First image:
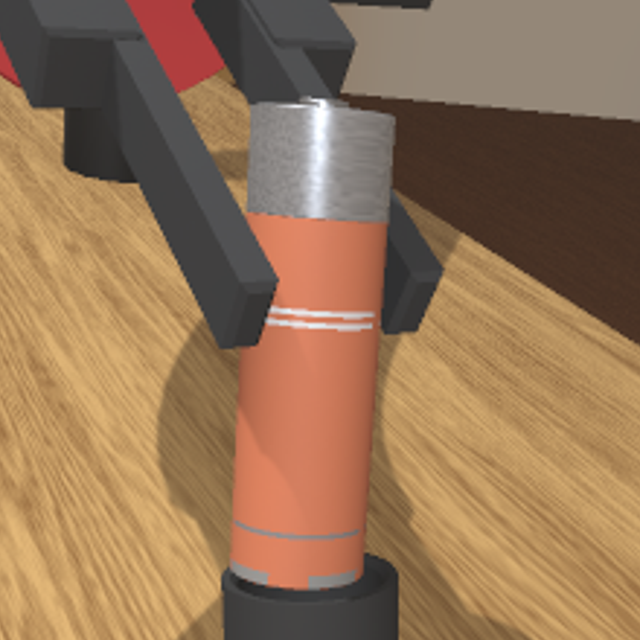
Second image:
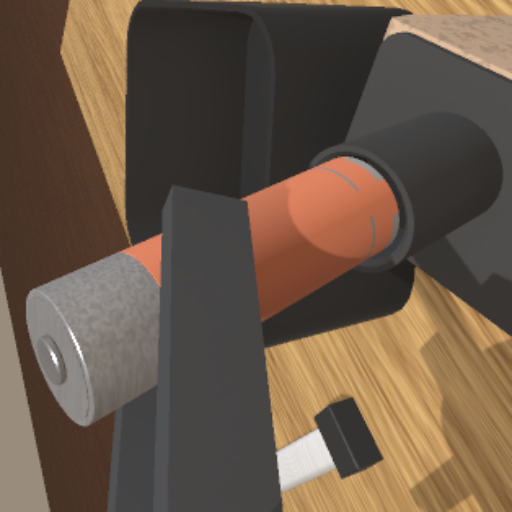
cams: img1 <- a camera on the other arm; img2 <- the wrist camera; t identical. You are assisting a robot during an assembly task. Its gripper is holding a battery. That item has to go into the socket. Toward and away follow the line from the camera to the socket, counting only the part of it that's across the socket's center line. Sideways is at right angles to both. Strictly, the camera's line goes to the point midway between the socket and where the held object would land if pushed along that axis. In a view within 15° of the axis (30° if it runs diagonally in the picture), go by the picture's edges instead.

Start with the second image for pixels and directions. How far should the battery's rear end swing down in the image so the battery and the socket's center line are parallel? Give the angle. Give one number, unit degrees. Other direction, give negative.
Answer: -2
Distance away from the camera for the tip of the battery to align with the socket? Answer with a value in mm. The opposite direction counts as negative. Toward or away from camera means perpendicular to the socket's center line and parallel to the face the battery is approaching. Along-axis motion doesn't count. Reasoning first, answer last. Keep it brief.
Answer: The second image: leading end at [356, 204], socket at [353, 209]
The first image: leading end at [296, 570], socket at [310, 574]
Let g be the gap along the axis, d the offset away from the second image's camera, and s the offset downward in the second image
s ≈ -0.7 mm
In the second image it looks -1.0 mm out along the axis: 0.65 g + 0.76 d = -1.0
In the first image it looks 0.6 mm out along the axis: 0.95 g + 0.02 d + 0.33 s = 0.6
Solving: g = 0.9 mm, d = -2.1 mm
Final answer: 2.1
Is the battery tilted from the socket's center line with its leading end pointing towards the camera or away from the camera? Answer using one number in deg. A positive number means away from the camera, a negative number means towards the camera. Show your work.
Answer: If it were straight, the battery would be seen about 40° from end-on
It's seen about 45° from end-on
Its rear end leans 45 - 40 = 5° away from the camera, so its leading end points towards the camera
Final answer: -5
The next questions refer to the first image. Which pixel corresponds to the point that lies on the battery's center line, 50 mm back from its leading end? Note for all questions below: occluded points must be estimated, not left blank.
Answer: [315, 249]
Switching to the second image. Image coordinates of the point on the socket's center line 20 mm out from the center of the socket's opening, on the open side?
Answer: [291, 238]
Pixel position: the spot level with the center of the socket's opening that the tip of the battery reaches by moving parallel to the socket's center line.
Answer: [359, 202]
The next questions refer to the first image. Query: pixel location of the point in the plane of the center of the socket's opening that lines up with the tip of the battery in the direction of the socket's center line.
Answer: [296, 576]
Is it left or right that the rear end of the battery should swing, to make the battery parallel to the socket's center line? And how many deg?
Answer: Left, 4°
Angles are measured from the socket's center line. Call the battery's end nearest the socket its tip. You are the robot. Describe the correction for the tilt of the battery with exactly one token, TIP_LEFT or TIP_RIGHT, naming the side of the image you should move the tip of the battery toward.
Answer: TIP_RIGHT
